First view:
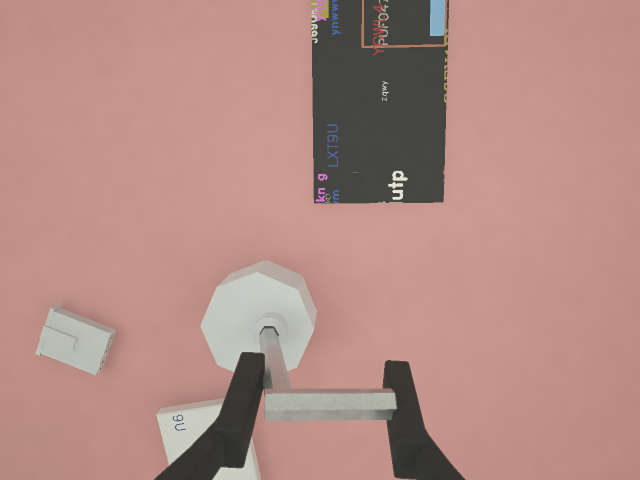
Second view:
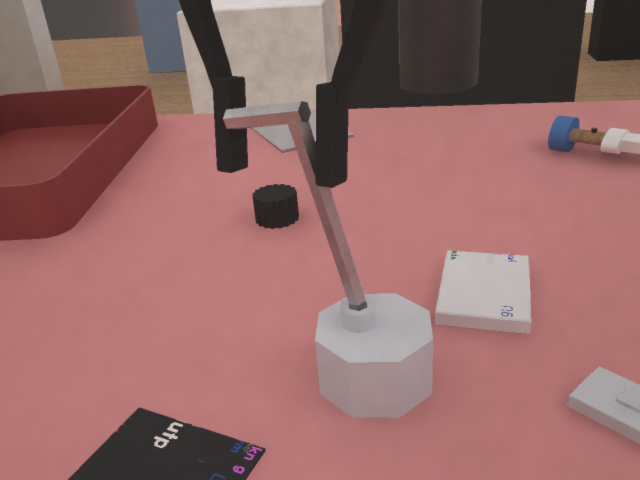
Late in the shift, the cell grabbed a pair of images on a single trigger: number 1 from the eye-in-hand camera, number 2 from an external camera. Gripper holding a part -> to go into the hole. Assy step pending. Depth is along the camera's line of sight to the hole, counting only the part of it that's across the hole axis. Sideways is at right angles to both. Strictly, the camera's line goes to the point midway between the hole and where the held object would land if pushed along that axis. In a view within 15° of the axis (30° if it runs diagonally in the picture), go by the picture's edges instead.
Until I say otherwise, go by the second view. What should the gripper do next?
Swing the part's back end 13 deg right and 3 deg away from the camera, pivoting on its tip. Then guide it straight in.
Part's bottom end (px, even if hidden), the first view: (268, 336)
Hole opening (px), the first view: (269, 334)
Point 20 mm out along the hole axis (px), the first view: (260, 355)
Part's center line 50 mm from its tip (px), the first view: (275, 375)
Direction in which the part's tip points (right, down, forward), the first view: [-0.14, -0.01, 0.99]
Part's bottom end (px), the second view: (357, 300)
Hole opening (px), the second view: (357, 305)
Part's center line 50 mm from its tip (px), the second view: (316, 178)
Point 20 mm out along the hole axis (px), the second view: (355, 256)
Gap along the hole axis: 2 mm
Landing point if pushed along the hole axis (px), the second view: (357, 305)
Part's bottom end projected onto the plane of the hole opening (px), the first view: (269, 334)
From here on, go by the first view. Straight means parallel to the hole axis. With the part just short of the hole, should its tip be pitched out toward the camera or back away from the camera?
Out toward the camera
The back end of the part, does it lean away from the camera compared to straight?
No
